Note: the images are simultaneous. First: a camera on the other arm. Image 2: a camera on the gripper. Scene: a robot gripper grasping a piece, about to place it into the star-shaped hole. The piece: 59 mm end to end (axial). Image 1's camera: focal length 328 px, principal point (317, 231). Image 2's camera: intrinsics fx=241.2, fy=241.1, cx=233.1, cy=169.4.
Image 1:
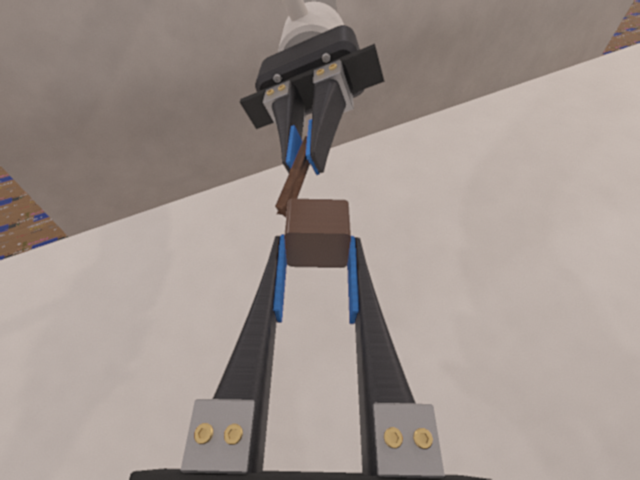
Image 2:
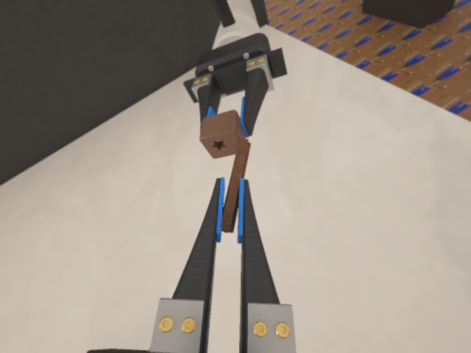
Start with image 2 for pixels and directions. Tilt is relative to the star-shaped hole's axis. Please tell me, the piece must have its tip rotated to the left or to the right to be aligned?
To the left.
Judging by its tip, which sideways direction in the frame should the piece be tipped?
Left
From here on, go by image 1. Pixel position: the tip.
(282, 212)
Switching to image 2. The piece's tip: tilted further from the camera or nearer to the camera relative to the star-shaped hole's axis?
nearer
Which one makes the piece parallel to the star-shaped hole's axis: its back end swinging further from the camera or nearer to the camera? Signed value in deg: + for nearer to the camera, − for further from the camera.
+6
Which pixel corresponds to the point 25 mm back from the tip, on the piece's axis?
(237, 174)
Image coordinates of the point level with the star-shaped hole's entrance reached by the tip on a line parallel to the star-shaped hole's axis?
(244, 139)
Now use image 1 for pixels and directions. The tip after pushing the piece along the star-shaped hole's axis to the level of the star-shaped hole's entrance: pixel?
(282, 213)
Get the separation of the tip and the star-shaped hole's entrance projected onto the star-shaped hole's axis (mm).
1.0
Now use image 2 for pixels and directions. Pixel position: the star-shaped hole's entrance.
(219, 145)
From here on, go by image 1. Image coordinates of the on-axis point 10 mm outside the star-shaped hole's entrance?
(323, 198)
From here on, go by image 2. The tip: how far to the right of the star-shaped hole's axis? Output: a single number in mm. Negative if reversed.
+16.6
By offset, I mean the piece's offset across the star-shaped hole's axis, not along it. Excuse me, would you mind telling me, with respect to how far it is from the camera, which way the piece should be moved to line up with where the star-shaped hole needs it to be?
Farther from the camera
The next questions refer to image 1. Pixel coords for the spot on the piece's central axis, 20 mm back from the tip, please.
(293, 183)
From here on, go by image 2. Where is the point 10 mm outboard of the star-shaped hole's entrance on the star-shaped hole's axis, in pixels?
(217, 157)
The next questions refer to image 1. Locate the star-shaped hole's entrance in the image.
(323, 214)
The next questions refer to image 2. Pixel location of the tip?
(244, 140)
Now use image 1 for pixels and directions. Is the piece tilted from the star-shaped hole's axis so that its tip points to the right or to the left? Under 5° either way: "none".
left
